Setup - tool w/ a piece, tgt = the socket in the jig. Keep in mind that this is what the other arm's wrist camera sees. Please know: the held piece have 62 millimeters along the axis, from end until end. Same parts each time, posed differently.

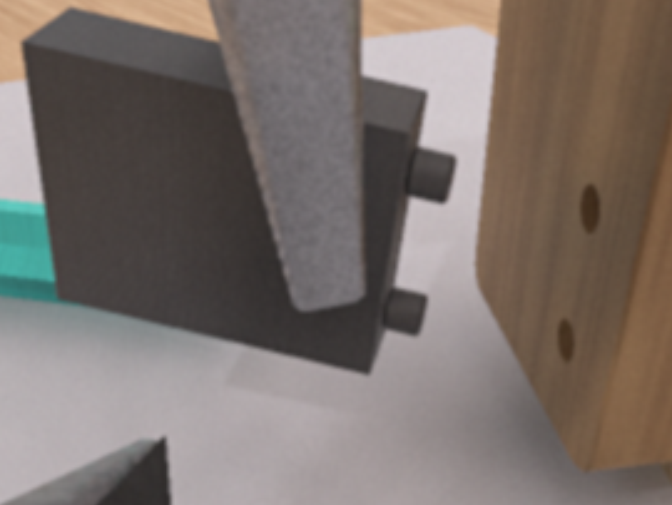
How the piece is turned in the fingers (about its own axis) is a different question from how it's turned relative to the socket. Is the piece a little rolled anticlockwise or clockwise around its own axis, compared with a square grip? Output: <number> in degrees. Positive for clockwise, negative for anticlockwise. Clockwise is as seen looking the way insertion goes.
6.3

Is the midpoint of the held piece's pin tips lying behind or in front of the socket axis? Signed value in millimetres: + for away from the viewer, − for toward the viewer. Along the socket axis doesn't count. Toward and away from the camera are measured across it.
-4

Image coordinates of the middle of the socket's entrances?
(577, 278)

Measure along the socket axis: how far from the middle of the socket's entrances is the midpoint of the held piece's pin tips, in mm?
25 mm

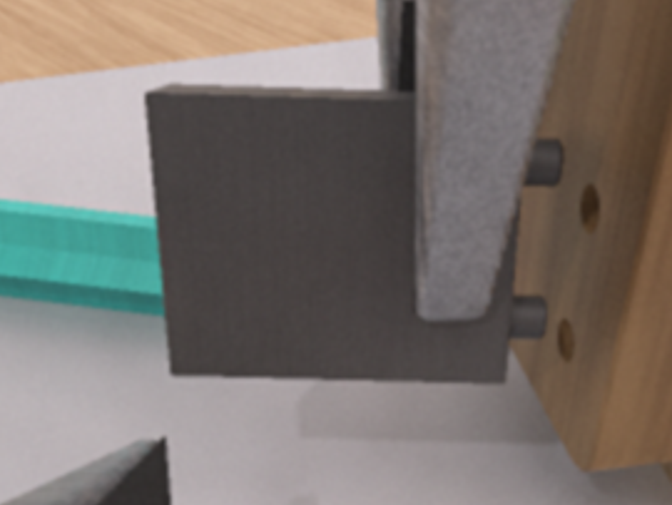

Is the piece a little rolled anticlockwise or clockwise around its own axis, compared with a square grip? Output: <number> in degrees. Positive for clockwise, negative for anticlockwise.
-14.2

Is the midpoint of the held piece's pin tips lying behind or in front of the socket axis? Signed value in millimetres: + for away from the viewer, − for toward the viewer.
-4

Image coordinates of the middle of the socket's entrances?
(577, 278)

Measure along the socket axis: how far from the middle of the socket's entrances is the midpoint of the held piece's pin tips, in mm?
6 mm
